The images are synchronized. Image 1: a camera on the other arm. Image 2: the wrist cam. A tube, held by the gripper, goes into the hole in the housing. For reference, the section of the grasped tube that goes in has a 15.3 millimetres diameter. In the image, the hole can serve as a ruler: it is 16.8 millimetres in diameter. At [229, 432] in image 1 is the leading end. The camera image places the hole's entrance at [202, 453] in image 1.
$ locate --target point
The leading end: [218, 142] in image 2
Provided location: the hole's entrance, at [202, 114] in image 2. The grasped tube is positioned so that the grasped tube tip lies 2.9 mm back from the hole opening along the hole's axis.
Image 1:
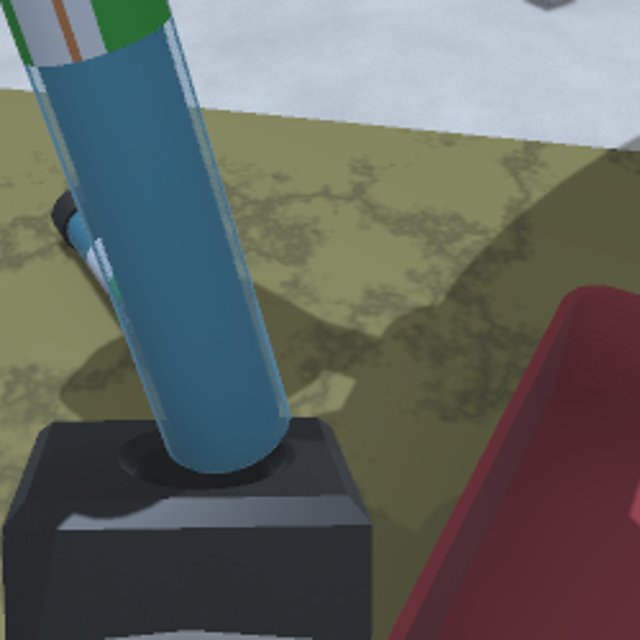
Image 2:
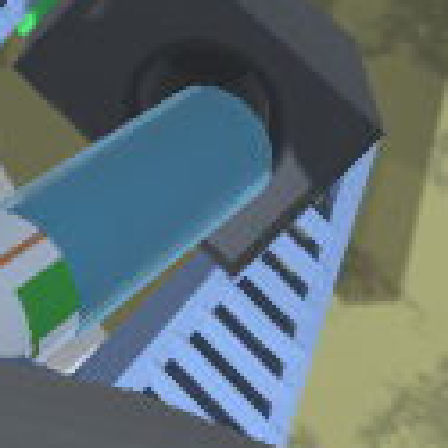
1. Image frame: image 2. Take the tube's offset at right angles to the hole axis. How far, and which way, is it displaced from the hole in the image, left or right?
2.1 mm right

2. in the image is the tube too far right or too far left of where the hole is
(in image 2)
too far right

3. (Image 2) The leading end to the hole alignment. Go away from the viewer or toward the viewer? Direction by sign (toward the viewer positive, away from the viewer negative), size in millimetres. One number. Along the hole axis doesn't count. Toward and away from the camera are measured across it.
2.4

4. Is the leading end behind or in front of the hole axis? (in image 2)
behind

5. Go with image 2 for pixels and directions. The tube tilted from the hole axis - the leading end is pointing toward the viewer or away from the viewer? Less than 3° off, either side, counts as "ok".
toward

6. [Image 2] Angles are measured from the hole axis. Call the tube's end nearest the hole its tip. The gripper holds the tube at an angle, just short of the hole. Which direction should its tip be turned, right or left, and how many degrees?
Left, 23 degrees

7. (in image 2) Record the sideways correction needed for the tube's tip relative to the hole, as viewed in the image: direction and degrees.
Left, 23°
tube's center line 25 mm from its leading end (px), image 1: [170, 255]
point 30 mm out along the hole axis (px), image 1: [199, 206]
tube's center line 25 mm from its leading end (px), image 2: [128, 204]
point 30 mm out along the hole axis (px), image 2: [196, 192]
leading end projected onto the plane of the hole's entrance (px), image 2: [218, 135]
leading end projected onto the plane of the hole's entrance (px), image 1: [229, 455]
